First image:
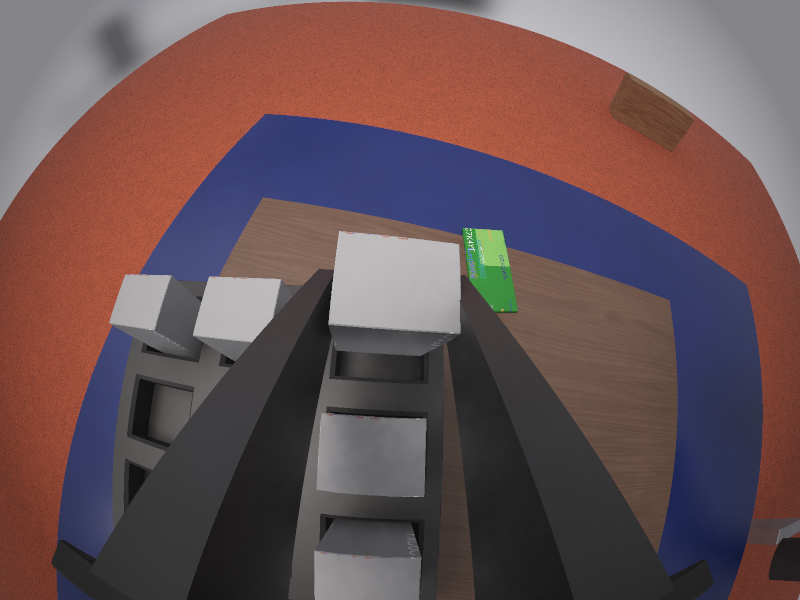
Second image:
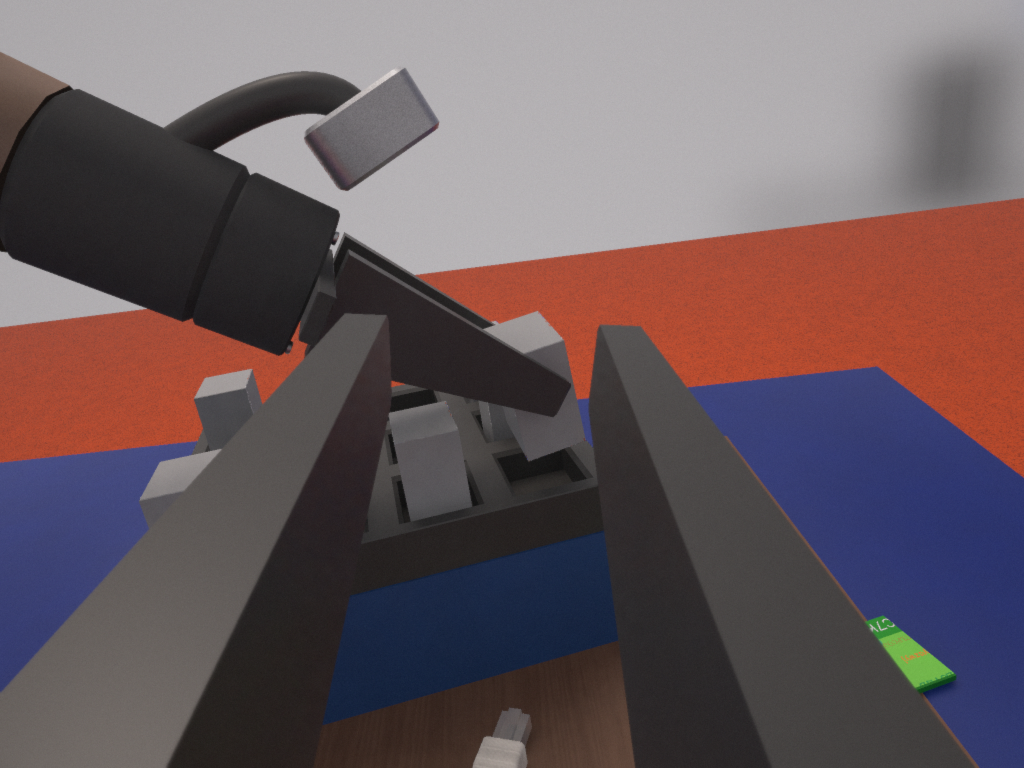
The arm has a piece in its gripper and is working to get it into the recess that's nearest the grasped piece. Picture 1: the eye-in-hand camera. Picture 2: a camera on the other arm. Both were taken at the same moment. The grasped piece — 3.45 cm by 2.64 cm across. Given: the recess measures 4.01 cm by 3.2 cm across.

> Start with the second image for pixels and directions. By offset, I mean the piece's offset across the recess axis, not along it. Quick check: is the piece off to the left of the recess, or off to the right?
It's off to the right.
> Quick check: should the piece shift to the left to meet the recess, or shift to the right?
It should shift to the left.
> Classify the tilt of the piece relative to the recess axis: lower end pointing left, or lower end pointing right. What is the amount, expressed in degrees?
6° right
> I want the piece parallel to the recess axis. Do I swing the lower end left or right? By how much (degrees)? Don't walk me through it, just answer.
6° left
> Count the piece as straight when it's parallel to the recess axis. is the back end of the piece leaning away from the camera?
no
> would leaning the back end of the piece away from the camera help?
yes
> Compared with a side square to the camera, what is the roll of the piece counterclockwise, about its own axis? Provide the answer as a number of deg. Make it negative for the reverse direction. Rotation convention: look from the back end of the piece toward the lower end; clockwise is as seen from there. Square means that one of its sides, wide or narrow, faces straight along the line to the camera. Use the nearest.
10
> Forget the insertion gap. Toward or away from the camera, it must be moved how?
Toward the camera
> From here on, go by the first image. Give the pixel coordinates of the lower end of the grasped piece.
(380, 322)
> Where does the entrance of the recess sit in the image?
(380, 343)
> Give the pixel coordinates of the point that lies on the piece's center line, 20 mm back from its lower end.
(385, 309)
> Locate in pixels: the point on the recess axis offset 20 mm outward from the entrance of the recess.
(380, 328)
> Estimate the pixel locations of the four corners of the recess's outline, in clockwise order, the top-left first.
(341, 308), (424, 312), (424, 379), (333, 374)
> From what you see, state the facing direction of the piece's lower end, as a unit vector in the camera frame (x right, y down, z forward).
[-0.16, 0.29, 0.94]
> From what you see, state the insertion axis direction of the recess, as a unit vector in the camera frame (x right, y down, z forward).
[-0.04, 0.42, 0.91]
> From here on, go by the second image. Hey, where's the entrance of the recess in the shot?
(539, 464)
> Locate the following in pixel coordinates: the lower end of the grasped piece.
(545, 431)
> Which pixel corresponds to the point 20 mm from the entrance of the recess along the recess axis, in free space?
(534, 425)
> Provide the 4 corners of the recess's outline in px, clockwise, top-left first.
(496, 454), (560, 439), (587, 476), (516, 493)
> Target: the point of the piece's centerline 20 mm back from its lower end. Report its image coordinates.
(535, 394)
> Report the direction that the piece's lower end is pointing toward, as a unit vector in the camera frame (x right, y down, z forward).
[0.23, 0.84, 0.49]
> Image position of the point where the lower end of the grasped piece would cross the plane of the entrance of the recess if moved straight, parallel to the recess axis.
(549, 462)
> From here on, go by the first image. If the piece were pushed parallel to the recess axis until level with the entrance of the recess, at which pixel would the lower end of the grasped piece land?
(380, 333)
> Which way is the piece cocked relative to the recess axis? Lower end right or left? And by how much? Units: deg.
6° left
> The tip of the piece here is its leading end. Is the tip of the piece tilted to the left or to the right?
The tip is tilted to the left.
